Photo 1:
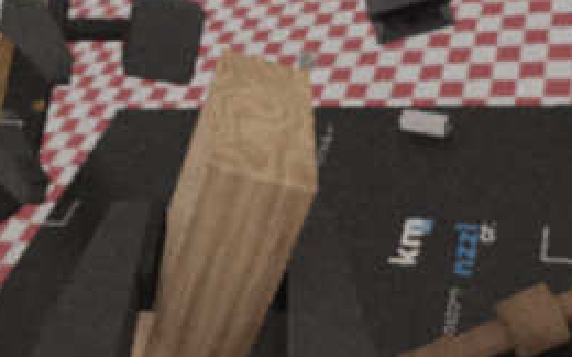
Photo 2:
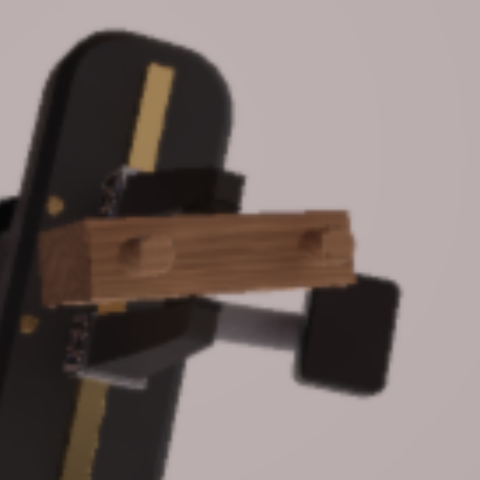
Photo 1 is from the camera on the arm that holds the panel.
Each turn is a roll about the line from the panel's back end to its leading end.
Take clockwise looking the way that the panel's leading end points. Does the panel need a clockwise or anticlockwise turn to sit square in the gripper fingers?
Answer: anticlockwise
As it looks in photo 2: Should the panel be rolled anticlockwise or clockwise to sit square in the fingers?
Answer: clockwise
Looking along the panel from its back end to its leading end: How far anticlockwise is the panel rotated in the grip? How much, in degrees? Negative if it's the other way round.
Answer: -17
